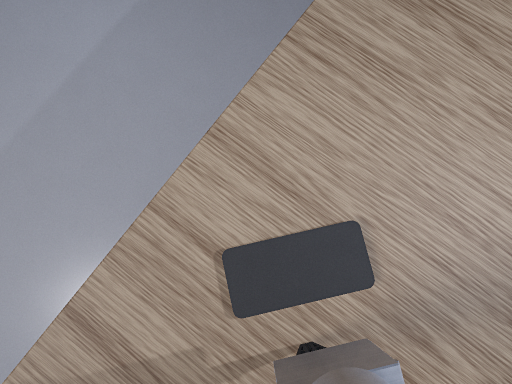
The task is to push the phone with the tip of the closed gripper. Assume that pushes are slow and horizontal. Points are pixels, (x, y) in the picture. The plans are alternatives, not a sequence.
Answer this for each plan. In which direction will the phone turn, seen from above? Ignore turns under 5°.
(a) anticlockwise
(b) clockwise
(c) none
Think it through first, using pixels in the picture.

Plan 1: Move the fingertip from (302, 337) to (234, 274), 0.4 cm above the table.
Center of mass: (297, 268)
Looking along the push, its line passes 4.9 cm left of the center of mass.
Pushing on the left turns it clockwise.
Answer: b

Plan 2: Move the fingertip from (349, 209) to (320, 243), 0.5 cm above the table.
Center of mass: (297, 268)
Looking along the push, its line passes 0.1 cm left of the center of mass.
The fingertip meets that side 55° from head-on, so it slides along it, and the force ends up left of the center of mass.
That turns it clockwise.
Answer: b

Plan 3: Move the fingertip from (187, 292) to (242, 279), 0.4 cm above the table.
Center of mass: (297, 268)
Looking along the push, its line passes 0.1 cm left of the center of mass.
That leaves almost no lever to turn it.
Answer: c

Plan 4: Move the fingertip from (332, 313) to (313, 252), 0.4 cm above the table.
Center of mass: (297, 268)
Looking along the push, its line passes 2.1 cm right of the center of mass.
Pushing on the right turns it counterclockwise.
Answer: a

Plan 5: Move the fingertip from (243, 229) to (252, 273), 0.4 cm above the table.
Center of mass: (297, 268)
Looking along the push, its line passes 4.7 cm right of the center of mass.
Pushing on the right turns it counterclockwise.
Answer: a

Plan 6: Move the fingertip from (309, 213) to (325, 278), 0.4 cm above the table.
Center of mass: (297, 268)
Looking along the push, its line passes 2.6 cm left of the center of mass.
Pushing on the left turns it clockwise.
Answer: b
